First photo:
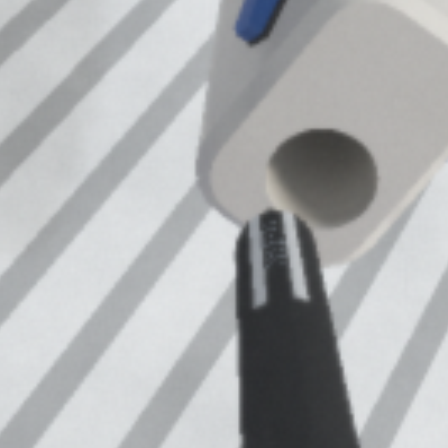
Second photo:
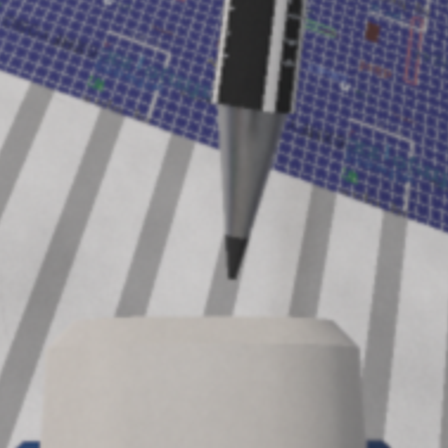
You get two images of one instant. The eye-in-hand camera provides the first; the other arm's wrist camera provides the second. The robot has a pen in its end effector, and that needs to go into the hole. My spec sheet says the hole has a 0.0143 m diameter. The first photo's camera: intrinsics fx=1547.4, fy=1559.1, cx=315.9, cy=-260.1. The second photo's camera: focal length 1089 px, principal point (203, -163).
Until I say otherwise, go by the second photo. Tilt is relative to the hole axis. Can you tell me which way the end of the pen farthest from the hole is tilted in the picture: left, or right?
Right

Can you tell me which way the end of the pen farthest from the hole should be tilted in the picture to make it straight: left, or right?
Left

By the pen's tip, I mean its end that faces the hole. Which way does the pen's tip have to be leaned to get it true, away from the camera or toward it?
Toward

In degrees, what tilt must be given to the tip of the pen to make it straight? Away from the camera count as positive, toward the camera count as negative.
-17°

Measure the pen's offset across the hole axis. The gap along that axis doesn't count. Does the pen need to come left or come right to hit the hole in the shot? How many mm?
Left, 4.4 mm

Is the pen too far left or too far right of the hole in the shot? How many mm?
Right, 4.4 mm

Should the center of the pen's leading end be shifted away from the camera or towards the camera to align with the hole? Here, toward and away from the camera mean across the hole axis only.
towards
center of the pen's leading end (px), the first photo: (270, 210)
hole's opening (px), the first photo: (321, 179)
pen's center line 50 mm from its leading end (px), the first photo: (288, 354)
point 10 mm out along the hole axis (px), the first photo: (321, 224)
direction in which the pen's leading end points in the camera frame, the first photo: [-0.06, 0.04, 1.00]
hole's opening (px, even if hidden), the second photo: (188, 335)
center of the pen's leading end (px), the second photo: (231, 279)
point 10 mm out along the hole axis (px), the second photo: (189, 230)
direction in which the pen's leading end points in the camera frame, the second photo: [-0.13, 0.97, -0.19]
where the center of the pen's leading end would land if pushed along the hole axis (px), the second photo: (232, 338)
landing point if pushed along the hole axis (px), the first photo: (272, 185)

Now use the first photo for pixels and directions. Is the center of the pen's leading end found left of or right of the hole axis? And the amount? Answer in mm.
left, 6.2 mm

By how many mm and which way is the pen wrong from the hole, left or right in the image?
6.2 mm left

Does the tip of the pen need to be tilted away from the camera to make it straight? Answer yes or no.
no
